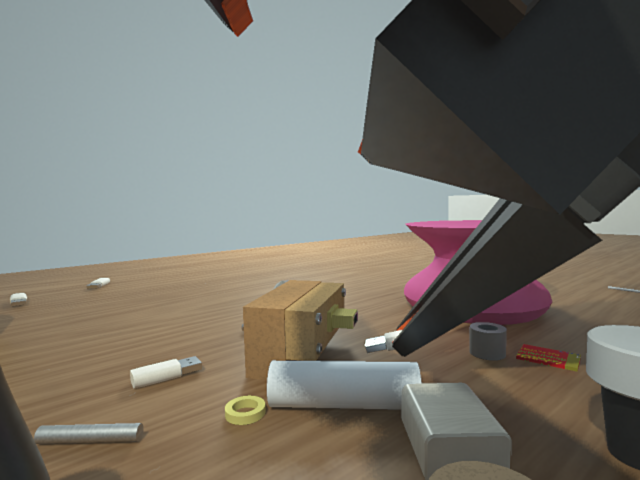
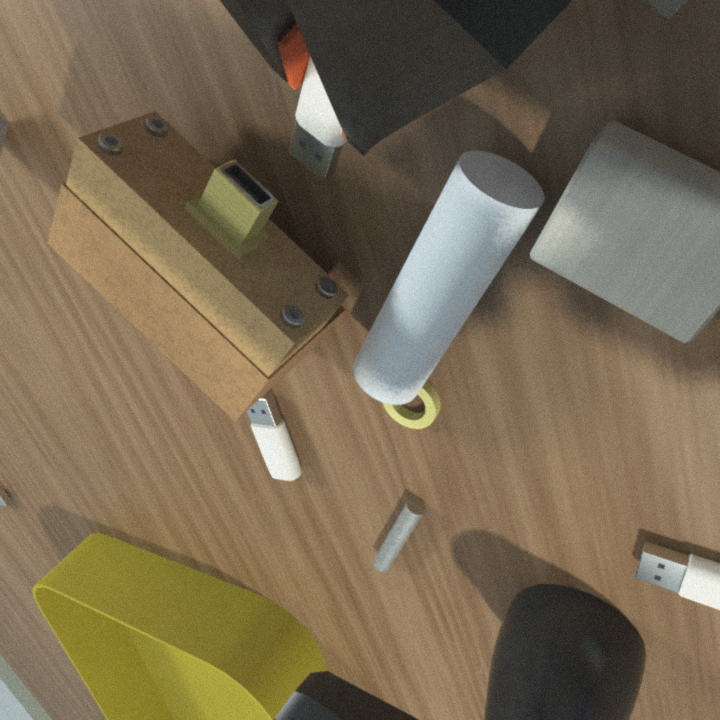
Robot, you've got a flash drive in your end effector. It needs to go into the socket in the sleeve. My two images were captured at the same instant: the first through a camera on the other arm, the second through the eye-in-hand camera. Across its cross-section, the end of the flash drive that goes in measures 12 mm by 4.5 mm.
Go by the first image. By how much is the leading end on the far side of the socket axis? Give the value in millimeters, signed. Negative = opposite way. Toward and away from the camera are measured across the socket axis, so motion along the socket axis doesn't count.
-1.5

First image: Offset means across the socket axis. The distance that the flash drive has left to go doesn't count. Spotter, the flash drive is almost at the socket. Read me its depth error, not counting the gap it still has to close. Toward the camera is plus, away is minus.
+1.5 mm

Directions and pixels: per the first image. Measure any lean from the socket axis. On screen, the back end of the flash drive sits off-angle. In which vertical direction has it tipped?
Up

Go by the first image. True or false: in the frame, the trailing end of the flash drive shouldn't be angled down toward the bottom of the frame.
False

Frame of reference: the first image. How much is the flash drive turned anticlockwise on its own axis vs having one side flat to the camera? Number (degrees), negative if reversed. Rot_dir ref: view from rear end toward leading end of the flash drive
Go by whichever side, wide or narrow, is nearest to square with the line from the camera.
19

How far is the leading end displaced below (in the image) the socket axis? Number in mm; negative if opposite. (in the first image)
15.7

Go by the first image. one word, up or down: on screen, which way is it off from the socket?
down

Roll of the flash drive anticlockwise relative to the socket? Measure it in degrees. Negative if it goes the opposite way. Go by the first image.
0
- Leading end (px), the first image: [366, 346]
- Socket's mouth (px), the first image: [355, 318]
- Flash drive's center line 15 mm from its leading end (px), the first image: [391, 341]
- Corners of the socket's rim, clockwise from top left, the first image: [357, 312], [357, 319], [353, 326], [353, 317]
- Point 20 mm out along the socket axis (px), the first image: [388, 321]
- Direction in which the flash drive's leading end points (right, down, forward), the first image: [-0.95, 0.25, 0.18]
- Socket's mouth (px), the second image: [247, 184]
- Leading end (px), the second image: [311, 163]
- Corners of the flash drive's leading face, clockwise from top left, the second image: [287, 153], [299, 145], [334, 173], [323, 181]
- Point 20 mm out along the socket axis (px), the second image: [280, 122]
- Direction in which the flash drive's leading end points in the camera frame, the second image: [-0.27, 0.45, 0.85]
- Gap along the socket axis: 7.6 mm
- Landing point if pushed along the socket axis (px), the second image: [298, 184]
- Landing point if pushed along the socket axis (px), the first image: [353, 345]

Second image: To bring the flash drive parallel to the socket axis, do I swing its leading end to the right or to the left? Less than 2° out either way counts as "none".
Left

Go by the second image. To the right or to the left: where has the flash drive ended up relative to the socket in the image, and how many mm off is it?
To the right, 11.0 mm

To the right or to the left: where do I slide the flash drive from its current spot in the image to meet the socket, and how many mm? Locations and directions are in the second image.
To the left, 11.0 mm
